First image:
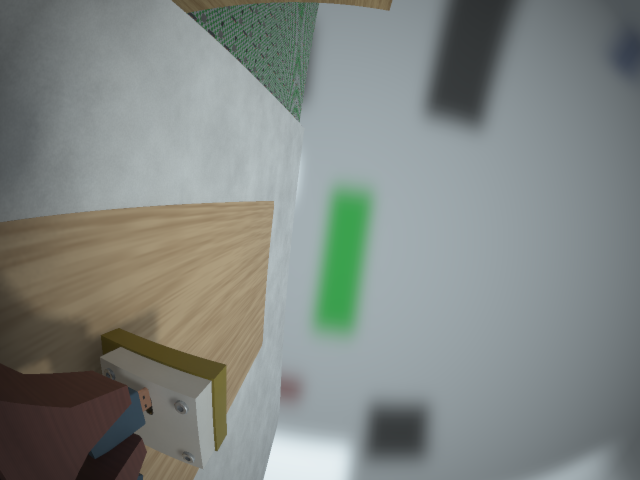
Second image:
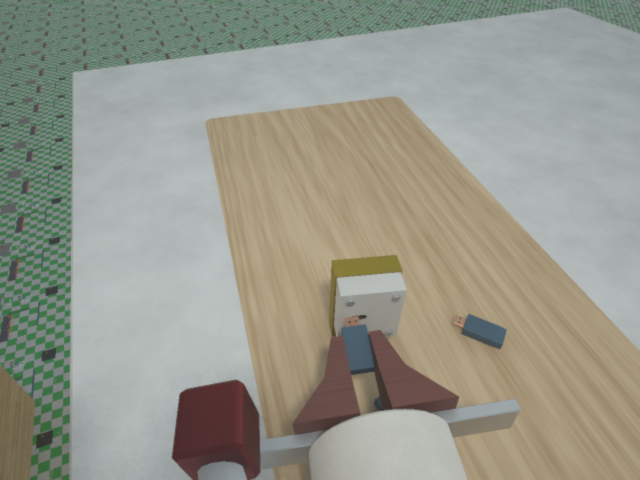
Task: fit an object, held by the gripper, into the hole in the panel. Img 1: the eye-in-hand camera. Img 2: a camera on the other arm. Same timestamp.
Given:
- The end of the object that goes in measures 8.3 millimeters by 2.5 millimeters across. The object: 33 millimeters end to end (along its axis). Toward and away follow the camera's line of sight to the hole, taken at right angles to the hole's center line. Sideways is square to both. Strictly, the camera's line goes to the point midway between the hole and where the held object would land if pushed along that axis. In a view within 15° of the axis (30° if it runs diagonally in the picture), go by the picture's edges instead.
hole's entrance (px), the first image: (147, 404)
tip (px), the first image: (148, 396)
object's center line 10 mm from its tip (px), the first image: (130, 408)
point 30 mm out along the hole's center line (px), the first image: (97, 448)
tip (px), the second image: (351, 317)
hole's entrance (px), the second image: (358, 317)
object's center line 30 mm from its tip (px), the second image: (361, 366)
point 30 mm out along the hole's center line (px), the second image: (369, 363)
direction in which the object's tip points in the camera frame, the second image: [-0.13, -0.76, 0.64]
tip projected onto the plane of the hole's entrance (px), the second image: (351, 317)
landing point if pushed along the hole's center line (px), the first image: (148, 396)

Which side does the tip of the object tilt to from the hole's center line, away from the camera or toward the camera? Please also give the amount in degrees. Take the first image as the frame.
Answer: toward, 4°

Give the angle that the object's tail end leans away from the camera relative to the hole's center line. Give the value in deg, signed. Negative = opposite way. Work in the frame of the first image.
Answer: 4

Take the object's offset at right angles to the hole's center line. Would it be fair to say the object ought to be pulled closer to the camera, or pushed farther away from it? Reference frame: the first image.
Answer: pushed

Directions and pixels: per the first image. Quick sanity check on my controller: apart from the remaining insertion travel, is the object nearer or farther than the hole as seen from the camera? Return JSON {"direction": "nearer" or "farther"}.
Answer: {"direction": "nearer"}

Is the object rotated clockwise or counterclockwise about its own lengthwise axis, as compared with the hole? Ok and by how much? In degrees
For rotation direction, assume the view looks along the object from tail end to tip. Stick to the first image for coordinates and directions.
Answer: counterclockwise, 5°
